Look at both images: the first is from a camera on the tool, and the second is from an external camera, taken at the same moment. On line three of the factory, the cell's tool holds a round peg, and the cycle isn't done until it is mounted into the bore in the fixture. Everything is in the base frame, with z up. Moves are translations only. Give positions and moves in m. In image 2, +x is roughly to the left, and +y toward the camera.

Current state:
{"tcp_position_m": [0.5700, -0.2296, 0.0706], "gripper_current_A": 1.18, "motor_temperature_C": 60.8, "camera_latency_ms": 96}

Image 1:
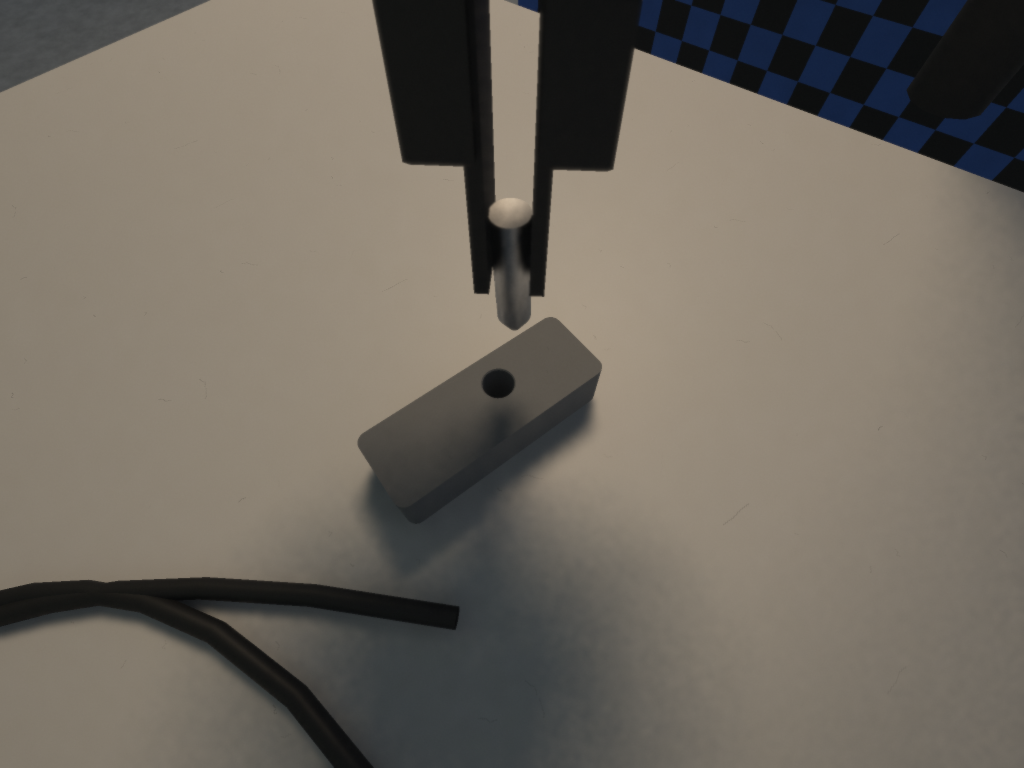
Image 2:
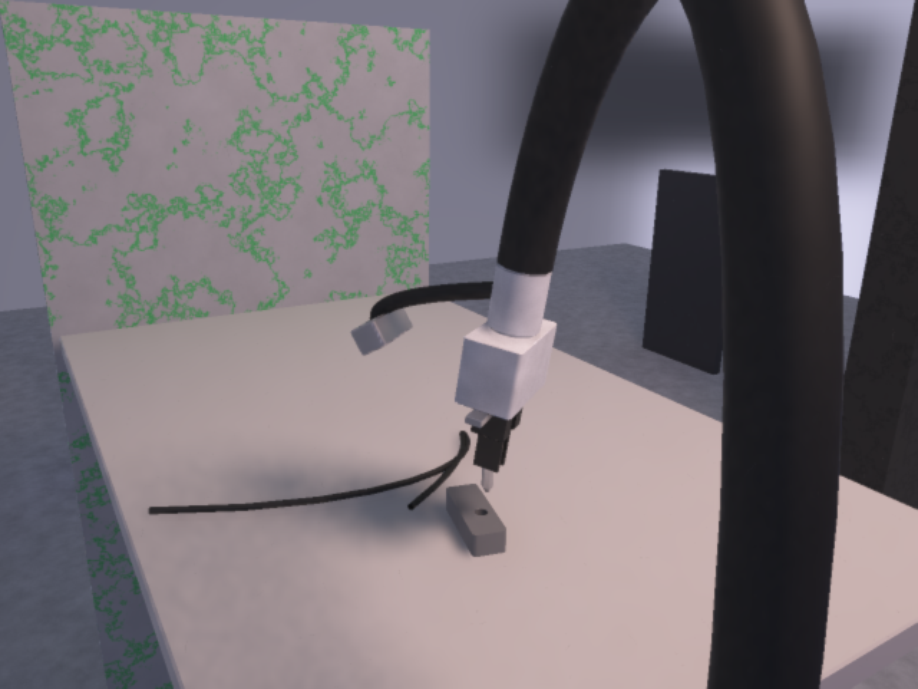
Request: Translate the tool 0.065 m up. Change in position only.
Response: [0.0000, 0.0000, 0.0650]
